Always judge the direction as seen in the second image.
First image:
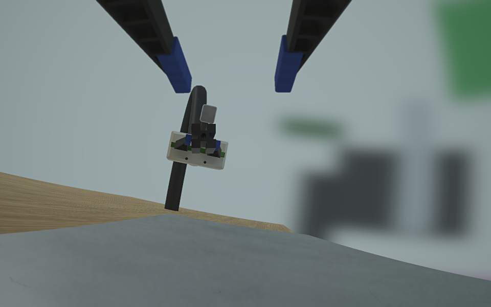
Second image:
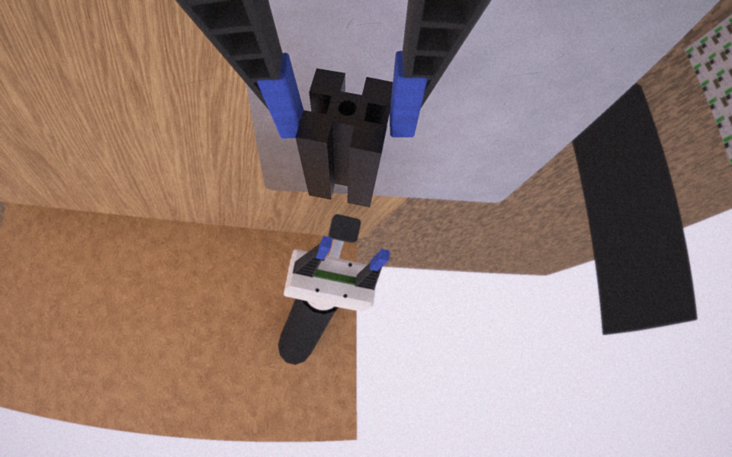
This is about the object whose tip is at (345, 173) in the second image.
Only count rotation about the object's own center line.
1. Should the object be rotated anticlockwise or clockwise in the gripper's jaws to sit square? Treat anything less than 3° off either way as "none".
Anticlockwise
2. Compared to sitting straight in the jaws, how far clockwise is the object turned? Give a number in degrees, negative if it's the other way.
+11
